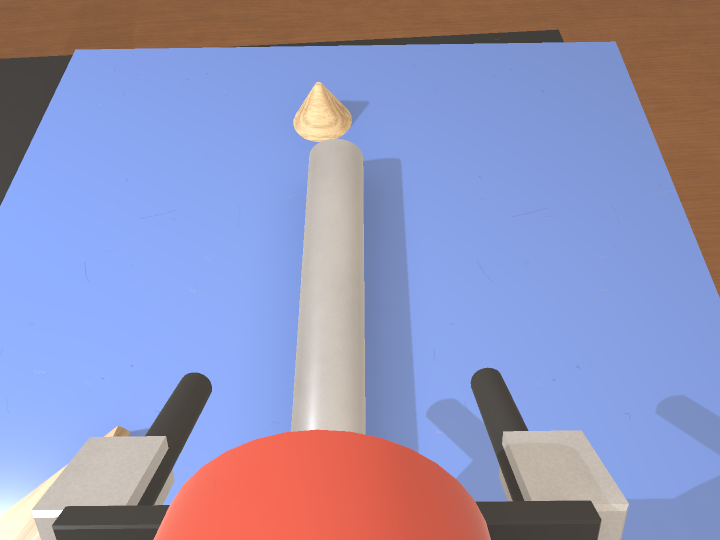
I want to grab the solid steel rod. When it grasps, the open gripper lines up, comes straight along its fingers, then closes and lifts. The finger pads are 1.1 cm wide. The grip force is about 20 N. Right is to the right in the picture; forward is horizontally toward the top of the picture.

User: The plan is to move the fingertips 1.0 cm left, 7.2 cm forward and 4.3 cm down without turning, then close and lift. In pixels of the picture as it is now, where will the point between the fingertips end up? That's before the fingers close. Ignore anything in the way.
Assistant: [329, 265]

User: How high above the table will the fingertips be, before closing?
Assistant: 4.7 cm

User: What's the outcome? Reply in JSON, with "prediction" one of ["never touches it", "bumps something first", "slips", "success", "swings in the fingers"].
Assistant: {"prediction": "never touches it"}

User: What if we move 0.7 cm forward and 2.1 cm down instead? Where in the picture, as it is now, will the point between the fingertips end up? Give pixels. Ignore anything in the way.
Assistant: [344, 379]

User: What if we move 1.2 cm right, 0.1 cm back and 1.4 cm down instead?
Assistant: [374, 394]

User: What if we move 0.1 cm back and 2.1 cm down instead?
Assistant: [344, 400]

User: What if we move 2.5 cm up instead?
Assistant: [336, 357]

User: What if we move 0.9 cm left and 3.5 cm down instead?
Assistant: [324, 407]

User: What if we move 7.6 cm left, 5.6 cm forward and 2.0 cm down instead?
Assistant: [175, 271]

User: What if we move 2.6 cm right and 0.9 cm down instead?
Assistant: [414, 388]
